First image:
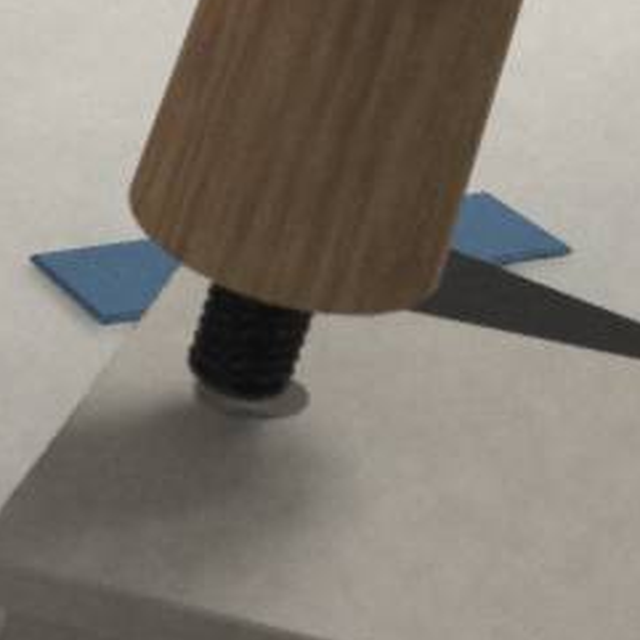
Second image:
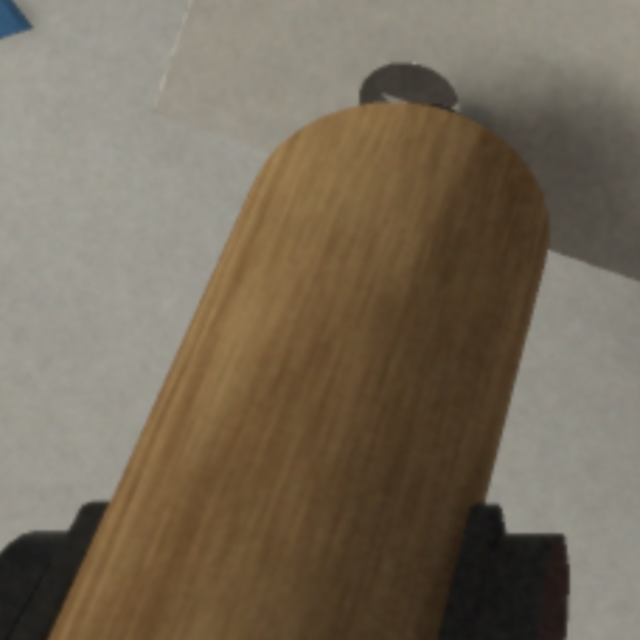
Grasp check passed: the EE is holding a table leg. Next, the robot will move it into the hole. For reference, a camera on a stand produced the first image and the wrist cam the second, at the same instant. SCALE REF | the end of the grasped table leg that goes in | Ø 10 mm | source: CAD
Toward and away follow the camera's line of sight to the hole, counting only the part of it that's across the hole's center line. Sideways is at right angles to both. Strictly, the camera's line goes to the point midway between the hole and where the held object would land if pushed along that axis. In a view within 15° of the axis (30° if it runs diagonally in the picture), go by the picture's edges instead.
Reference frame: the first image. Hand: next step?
Tilt the table leg's tail end 8.8° left and 2.3° away from the camera, pivoting on its leading end. Move the table leg 1.5 mm right and 3.5 mm away from the camera. Then push it straight in.
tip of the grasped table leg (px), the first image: (236, 375)
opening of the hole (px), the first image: (251, 392)
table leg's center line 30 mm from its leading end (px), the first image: (333, 83)
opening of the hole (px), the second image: (409, 102)
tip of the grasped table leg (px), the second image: (430, 140)
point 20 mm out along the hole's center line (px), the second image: (349, 243)
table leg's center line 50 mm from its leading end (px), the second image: (283, 569)
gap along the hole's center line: 3.4 mm
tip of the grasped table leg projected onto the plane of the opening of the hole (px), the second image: (438, 119)
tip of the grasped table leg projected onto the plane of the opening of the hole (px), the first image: (232, 406)
